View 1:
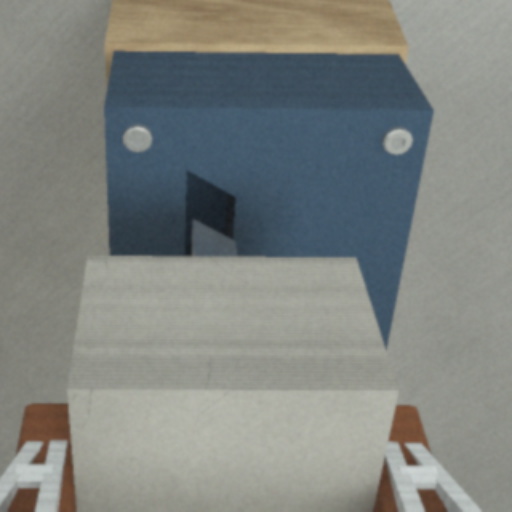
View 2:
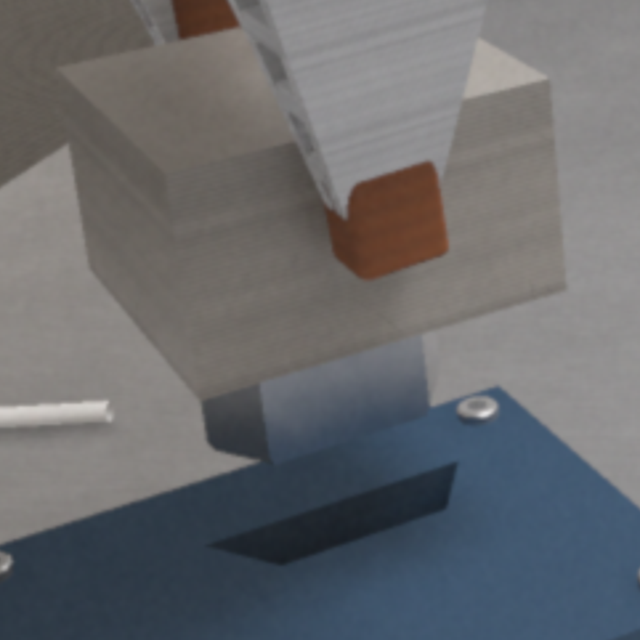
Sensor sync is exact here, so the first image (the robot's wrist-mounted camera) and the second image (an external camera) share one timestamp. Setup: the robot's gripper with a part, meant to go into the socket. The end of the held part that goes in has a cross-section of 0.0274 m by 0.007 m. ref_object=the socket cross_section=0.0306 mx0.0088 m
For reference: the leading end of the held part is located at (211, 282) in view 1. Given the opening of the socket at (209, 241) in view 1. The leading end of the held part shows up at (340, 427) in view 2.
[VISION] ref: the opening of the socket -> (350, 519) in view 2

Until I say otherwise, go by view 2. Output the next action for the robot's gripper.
It's lined up and straight, so push it straight in.
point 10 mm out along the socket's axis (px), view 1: (211, 277)
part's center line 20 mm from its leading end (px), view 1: (217, 372)
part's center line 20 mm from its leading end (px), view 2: (319, 260)
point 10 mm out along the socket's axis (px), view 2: (340, 439)
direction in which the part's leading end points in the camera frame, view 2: [0.06, 0.94, 0.34]
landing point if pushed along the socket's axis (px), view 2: (351, 518)
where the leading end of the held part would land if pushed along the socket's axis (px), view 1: (209, 240)
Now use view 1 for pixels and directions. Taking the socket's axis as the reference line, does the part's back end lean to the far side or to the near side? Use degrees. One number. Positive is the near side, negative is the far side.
0
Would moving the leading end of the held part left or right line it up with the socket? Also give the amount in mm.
0.0 mm
